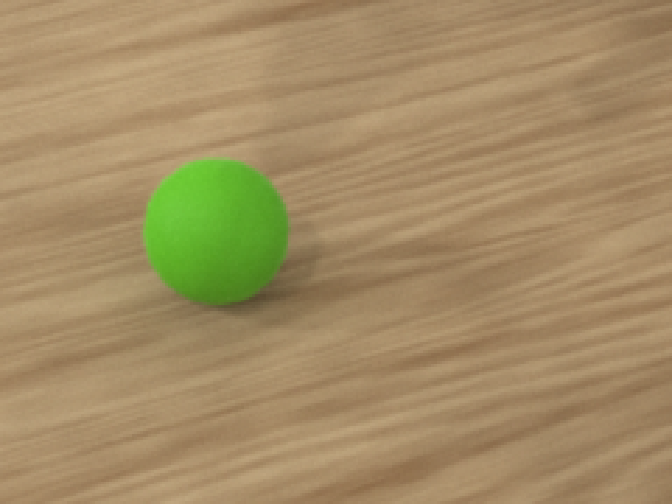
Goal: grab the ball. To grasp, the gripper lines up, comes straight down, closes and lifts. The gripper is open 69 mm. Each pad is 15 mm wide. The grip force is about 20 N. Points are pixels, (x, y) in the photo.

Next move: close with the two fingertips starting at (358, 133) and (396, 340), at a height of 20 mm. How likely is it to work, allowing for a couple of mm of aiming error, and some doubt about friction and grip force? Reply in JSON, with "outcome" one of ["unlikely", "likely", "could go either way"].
{"outcome": "unlikely"}
